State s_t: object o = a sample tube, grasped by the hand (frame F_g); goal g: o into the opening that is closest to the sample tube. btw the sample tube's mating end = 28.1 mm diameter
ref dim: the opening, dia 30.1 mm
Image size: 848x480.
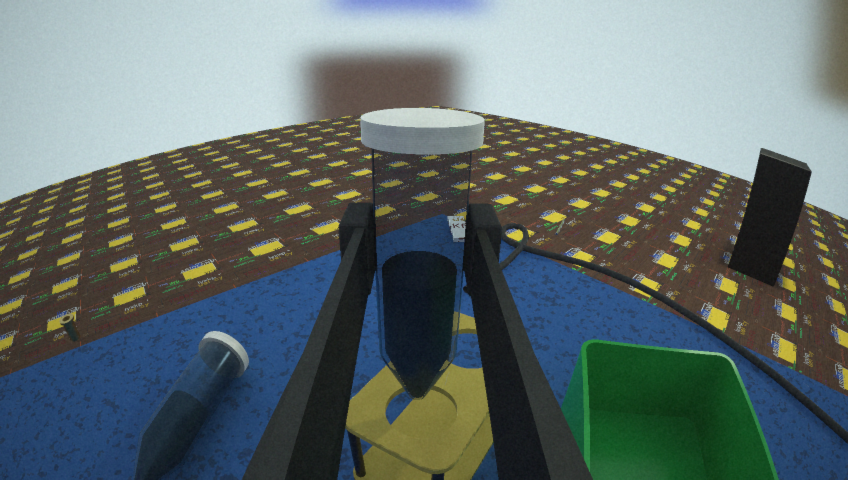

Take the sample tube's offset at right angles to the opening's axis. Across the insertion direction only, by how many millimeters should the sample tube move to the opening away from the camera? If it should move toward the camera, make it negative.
-1.3 mm
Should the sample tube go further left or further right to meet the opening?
right
